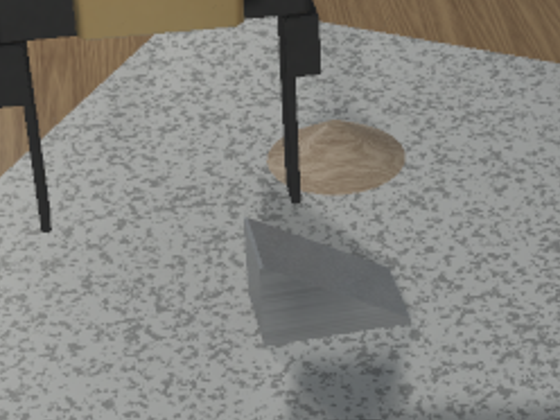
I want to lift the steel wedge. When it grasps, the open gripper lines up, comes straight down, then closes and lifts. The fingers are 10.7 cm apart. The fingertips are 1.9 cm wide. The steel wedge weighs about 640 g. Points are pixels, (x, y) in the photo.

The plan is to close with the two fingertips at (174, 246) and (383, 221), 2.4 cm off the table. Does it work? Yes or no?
No
